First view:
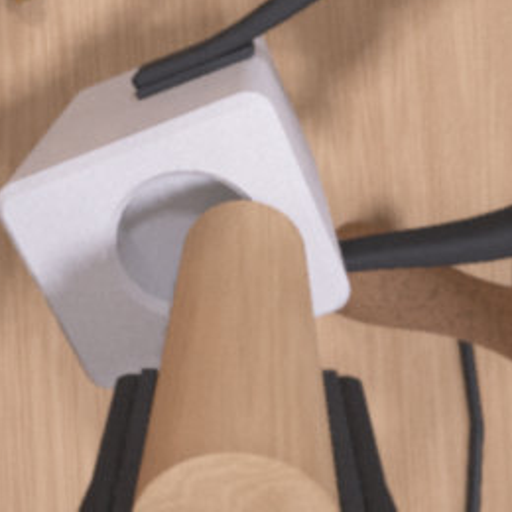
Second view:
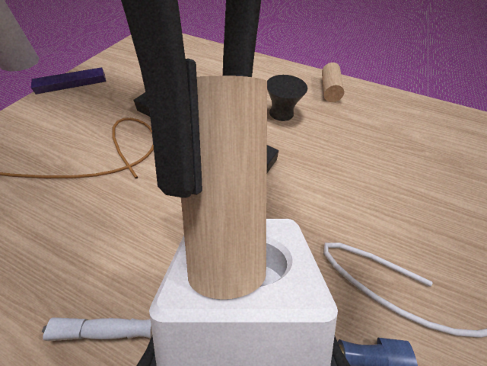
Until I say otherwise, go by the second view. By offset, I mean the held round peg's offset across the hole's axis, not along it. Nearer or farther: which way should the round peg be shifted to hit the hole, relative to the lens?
Farther

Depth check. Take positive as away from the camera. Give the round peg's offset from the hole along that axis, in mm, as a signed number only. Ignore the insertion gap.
-9.1

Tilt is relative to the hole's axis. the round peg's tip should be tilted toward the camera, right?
no

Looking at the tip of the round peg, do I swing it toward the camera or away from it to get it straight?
Away

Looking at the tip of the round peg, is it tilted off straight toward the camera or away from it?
Toward

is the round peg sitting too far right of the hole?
no
